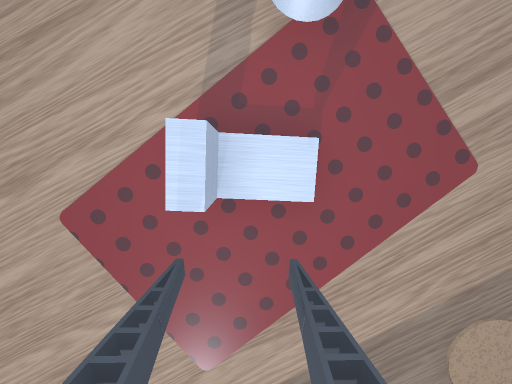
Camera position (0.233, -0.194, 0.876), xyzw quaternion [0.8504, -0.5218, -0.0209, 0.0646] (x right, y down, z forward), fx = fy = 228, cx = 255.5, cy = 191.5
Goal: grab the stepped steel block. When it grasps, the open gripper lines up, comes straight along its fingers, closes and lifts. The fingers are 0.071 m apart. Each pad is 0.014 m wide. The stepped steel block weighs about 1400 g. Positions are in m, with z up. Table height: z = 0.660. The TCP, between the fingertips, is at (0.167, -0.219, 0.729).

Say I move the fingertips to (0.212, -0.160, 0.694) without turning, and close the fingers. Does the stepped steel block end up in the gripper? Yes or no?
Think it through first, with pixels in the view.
Open fingertips: (152, 165) and (243, 166)
Their height above the table: 0.034 m
Way in: clear.
The fingers overlap it by 0.043 m from their tips.
Width at the pads: 0.025 m
Once gripped, the pads press on it head-on.
Weight: about 1400 g
Center of mass: (230, 166)
The pads can hold that.
Answer: Yes

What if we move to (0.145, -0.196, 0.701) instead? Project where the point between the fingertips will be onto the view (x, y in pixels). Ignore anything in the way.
(201, 262)

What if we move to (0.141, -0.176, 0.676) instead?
(184, 244)
